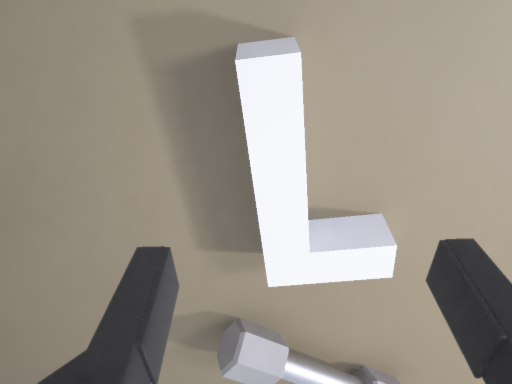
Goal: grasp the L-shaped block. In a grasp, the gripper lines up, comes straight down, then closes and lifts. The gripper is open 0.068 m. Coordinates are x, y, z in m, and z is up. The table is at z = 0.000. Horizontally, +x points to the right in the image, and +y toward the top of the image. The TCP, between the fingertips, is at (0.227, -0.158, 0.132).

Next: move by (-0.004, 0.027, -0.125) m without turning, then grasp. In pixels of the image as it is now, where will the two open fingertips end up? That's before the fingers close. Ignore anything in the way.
(206, 49) and (339, 44)

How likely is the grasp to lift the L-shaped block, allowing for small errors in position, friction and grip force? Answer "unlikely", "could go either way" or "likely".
likely
